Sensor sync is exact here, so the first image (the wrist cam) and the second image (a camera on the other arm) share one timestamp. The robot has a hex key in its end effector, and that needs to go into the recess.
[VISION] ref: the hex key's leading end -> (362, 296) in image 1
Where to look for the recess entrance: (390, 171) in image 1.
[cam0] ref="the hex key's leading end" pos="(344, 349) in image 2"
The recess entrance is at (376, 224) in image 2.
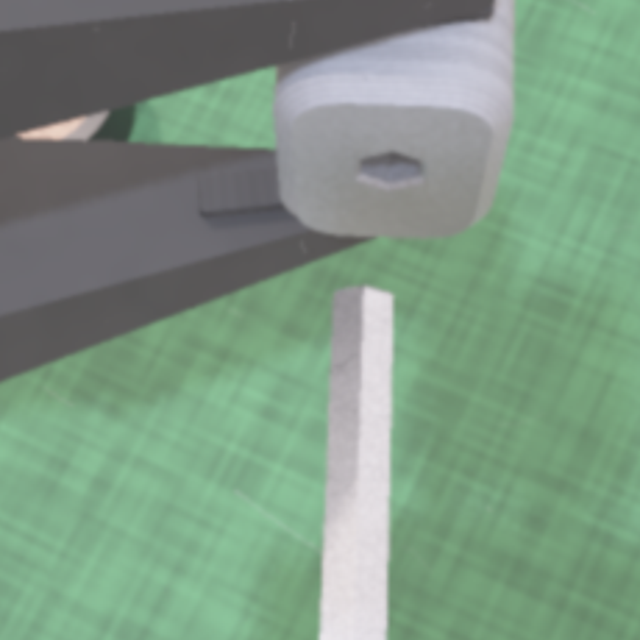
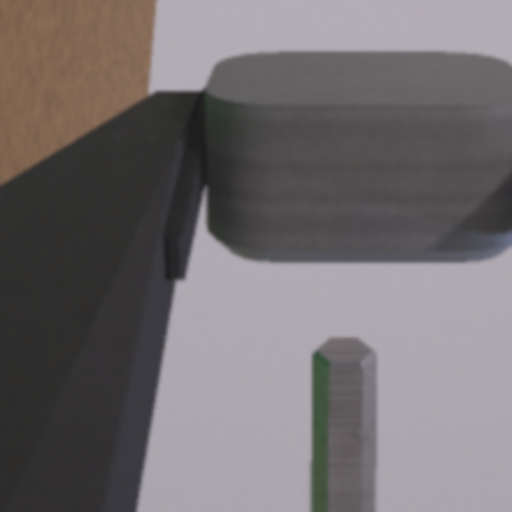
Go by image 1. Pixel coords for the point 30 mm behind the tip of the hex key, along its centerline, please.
(353, 593)
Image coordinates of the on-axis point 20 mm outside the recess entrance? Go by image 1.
(383, 356)
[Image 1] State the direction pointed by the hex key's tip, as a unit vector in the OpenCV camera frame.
[0.05, -0.94, 0.33]
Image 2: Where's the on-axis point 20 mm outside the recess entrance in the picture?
(376, 408)
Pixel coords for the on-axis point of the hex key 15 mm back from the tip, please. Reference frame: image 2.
(343, 487)
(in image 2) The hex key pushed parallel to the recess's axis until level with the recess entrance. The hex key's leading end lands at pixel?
(344, 232)
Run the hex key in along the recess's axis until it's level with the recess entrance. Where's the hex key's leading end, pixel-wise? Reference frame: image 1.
(367, 186)
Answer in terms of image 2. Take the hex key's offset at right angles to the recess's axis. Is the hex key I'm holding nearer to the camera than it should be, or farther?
It's nearer than it should be.
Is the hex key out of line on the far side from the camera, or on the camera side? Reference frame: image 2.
On the camera side, 2 mm.
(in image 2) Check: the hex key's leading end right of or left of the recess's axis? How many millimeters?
left, 3 mm
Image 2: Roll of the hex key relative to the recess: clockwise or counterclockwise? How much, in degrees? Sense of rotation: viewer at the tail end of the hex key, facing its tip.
clockwise, 1°
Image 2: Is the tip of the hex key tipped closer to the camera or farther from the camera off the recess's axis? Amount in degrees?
closer, 1°
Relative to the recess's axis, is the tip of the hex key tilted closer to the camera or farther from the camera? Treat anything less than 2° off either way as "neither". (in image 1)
neither
